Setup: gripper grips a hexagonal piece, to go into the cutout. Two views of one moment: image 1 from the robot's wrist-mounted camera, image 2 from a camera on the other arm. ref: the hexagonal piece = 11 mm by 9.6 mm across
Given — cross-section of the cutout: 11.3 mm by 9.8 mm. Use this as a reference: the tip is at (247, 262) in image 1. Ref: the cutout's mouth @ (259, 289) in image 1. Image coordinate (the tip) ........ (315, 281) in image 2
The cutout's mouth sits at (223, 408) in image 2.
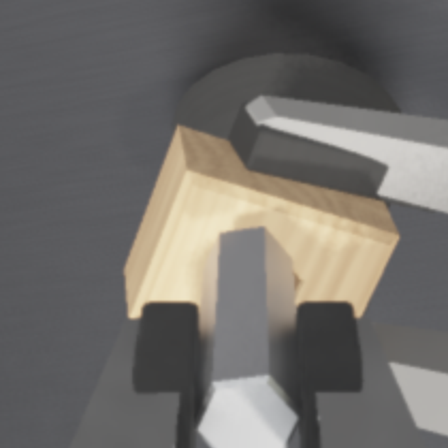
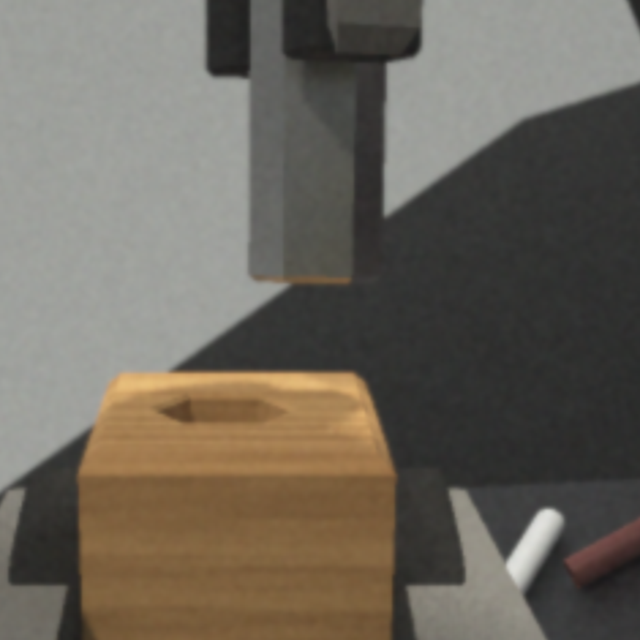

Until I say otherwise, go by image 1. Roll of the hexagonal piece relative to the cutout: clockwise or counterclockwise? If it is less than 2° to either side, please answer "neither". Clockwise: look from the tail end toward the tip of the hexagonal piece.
neither

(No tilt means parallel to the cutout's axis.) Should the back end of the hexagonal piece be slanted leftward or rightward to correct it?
It should be slanted rightward.

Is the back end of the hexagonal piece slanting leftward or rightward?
It slants leftward.

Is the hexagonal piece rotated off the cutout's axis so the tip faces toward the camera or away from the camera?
Away

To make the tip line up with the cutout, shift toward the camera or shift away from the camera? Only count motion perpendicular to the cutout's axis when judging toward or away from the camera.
Away

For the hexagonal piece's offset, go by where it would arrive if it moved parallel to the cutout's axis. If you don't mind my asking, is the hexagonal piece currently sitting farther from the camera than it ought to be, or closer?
closer

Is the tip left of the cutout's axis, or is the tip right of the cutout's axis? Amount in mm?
Left, 0.6 mm

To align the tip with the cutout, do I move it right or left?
Right
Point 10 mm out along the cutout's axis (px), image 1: (269, 328)
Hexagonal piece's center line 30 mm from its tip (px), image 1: (247, 388)
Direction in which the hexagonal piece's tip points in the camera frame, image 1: [-0.01, -0.49, 0.87]
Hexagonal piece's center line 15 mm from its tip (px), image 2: (317, 94)
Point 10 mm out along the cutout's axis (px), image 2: (223, 284)
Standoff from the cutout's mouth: 9.3 mm
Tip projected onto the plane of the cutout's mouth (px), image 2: (313, 391)
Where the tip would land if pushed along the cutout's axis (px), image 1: (239, 228)

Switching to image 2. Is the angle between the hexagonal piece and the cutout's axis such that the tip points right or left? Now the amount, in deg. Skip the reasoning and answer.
0°
